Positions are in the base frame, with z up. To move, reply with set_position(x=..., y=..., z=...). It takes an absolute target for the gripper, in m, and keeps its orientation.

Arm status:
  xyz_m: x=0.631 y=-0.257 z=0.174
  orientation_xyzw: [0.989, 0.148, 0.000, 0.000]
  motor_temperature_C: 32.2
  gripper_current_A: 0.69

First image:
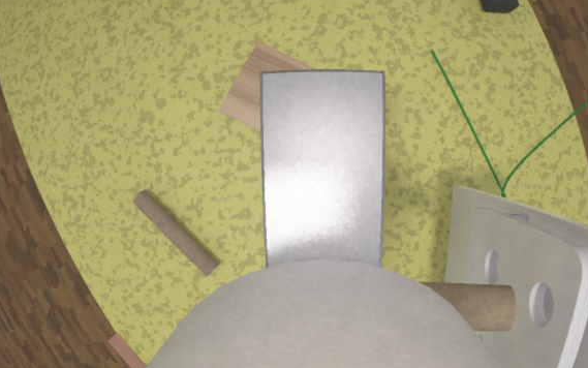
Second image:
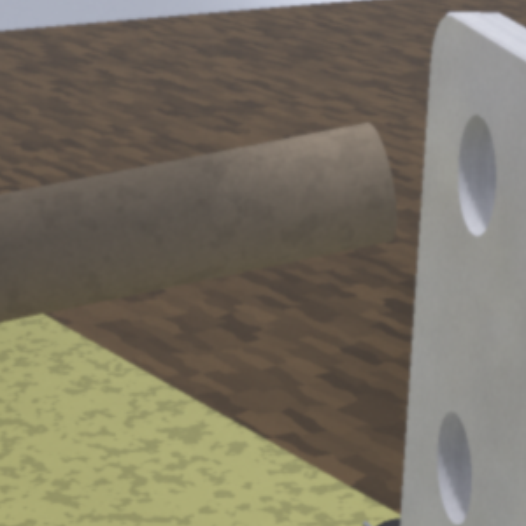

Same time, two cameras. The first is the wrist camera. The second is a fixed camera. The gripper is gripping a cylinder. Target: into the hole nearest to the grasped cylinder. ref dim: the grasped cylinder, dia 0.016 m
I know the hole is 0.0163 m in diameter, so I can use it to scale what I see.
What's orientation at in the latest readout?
[0.989, 0.148, 0.000, 0.000]

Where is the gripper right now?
x=0.631 y=-0.257 z=0.174
